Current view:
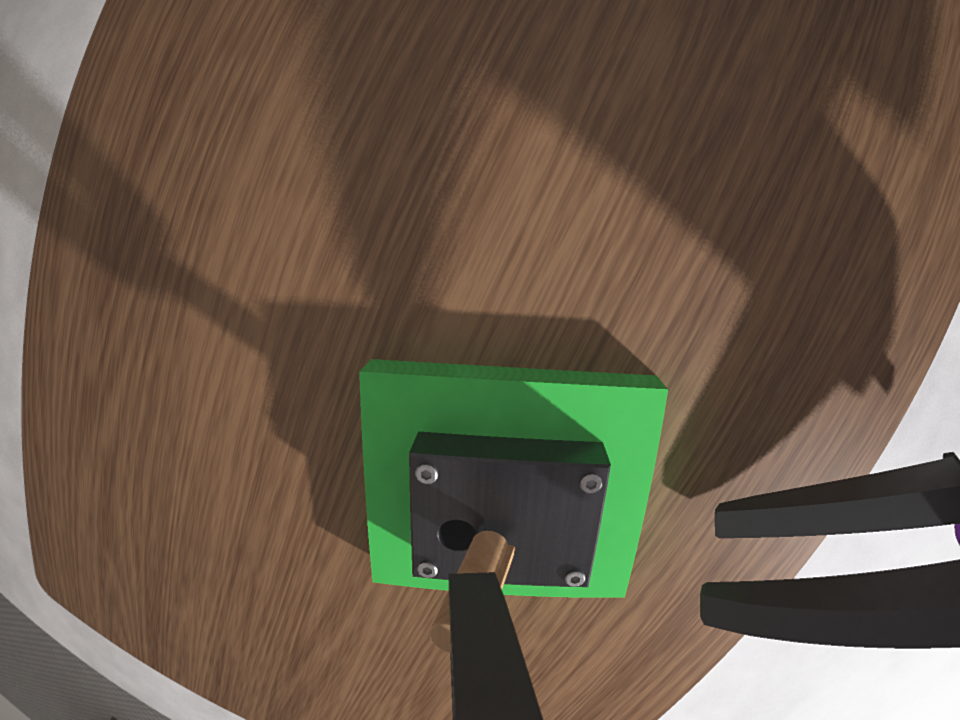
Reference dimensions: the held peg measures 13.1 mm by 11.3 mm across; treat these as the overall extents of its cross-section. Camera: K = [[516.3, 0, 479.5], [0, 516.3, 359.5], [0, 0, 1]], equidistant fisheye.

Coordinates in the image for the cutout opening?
(457, 535)

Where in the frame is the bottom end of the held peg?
(490, 545)

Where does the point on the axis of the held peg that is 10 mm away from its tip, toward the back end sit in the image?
(482, 564)

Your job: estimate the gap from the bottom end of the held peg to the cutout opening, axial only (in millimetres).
3.7 mm

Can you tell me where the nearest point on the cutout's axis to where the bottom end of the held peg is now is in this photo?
(456, 542)

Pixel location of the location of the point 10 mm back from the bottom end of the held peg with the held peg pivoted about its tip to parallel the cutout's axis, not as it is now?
(488, 565)

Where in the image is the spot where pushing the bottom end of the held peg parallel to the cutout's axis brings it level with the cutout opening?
(491, 538)

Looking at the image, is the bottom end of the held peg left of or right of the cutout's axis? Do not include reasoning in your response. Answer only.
right

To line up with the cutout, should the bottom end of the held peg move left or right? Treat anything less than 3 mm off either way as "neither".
left

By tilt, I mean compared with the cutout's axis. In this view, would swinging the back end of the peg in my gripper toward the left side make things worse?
Yes
